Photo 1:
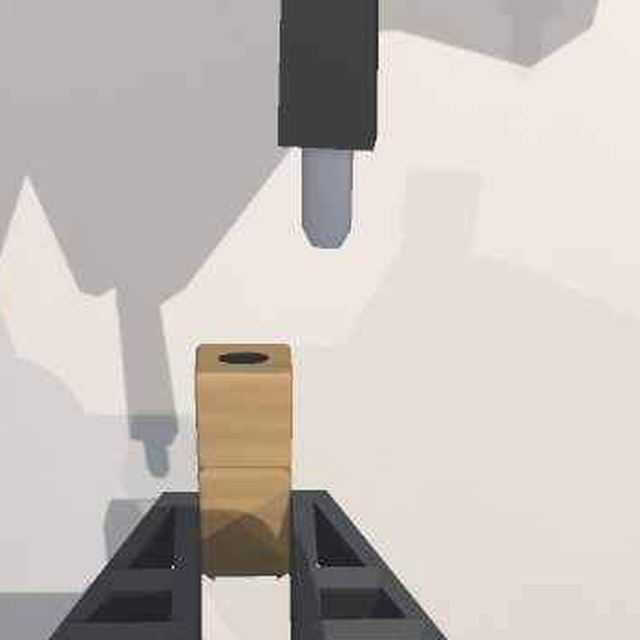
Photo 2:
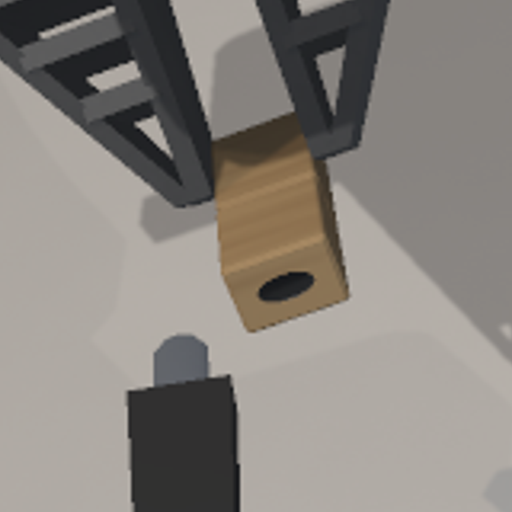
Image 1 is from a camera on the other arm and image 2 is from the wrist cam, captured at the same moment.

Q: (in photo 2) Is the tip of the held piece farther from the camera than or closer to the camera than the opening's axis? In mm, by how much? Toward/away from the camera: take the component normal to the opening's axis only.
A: closer, 4.5 mm
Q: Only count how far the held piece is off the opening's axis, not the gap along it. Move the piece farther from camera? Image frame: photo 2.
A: Yes
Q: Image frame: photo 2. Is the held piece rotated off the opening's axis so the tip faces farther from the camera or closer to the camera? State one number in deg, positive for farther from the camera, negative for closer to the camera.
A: 3
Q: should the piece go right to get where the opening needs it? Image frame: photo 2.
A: yes
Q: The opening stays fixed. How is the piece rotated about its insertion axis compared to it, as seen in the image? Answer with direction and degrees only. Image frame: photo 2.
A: clockwise 12 degrees
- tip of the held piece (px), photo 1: (326, 246)
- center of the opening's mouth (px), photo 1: (243, 358)
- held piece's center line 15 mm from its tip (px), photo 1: (329, 60)
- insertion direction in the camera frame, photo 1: [0.00, 0.86, 0.52]
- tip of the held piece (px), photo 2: (180, 340)
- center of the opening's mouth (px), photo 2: (286, 287)
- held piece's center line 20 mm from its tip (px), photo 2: (185, 490)
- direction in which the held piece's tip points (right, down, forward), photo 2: [-0.03, -0.55, 0.84]
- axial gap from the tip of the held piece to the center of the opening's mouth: 13.7 mm
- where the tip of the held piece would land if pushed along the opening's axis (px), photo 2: (176, 247)
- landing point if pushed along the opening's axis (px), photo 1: (321, 392)
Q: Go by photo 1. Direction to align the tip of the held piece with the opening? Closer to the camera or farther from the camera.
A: farther
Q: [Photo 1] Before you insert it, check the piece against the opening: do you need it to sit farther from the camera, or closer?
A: Farther
